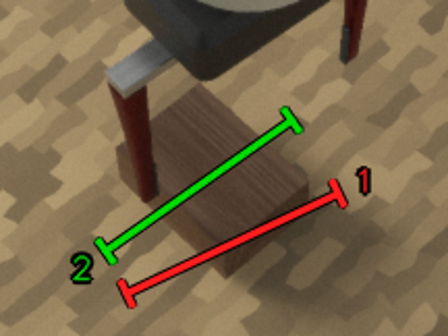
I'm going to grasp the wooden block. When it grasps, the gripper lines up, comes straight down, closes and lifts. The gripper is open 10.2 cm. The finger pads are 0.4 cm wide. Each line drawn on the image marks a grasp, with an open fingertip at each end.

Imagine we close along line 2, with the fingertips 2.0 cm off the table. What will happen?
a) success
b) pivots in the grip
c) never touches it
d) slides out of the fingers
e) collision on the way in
a
